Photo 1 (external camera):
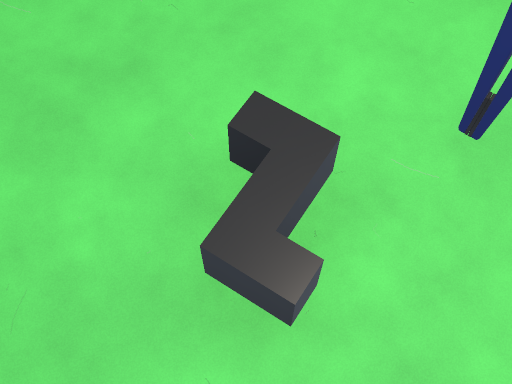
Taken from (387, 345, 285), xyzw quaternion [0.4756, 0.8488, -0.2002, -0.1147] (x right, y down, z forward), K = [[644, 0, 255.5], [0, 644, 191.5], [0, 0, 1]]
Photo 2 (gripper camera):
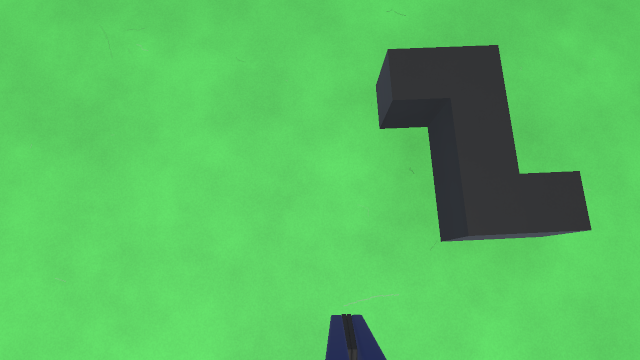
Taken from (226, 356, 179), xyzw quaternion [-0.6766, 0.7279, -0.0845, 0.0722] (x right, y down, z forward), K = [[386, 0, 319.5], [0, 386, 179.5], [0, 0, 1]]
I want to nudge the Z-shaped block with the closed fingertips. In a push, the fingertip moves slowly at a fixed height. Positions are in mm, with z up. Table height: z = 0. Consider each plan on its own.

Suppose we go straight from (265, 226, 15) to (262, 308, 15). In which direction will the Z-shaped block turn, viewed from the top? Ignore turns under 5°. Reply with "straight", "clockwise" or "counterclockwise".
clockwise

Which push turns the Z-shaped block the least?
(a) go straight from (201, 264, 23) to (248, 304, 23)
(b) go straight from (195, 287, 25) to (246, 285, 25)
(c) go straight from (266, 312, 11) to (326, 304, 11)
(b)

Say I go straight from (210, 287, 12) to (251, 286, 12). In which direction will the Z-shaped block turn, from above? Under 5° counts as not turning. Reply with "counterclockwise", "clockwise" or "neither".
neither

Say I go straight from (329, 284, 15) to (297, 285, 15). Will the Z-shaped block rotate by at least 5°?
No

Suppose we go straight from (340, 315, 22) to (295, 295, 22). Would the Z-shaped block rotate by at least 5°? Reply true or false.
false

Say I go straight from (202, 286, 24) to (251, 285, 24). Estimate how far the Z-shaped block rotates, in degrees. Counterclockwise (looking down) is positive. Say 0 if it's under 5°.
0
